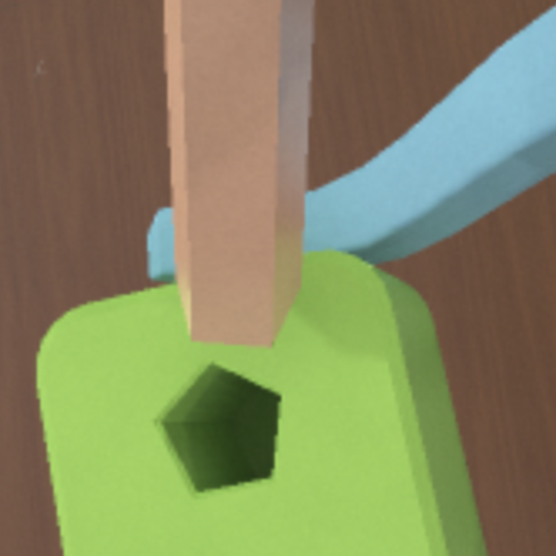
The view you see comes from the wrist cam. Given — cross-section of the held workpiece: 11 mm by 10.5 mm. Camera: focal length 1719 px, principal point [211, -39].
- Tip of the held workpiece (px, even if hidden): [236, 302]
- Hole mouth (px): [223, 429]
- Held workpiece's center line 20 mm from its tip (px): [236, 157]
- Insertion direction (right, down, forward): [0.26, 0.25, 0.93]
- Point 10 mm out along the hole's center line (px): [192, 429]
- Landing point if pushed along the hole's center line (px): [250, 306]
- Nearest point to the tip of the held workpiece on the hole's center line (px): [208, 429]

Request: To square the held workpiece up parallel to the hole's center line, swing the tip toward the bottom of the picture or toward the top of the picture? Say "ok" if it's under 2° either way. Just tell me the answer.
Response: Up

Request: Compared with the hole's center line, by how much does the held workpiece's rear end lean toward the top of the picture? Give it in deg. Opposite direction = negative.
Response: +30

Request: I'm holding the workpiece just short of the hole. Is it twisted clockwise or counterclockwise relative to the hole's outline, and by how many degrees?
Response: Clockwise, 13 degrees.

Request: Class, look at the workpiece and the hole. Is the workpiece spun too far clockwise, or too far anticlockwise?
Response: clockwise

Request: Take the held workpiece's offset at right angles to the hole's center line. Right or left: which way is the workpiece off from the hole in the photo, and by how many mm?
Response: Right, 2.5 mm

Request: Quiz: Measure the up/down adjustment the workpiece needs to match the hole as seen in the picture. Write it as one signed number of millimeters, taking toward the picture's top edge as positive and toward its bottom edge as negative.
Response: -10.6 mm

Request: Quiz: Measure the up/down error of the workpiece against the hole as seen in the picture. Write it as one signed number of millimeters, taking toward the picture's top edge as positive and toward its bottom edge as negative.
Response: +10.6 mm

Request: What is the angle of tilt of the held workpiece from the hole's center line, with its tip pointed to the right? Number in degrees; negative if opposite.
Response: -12

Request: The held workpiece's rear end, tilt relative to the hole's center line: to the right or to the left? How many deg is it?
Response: 12° right
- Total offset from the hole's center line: 0.0109 m
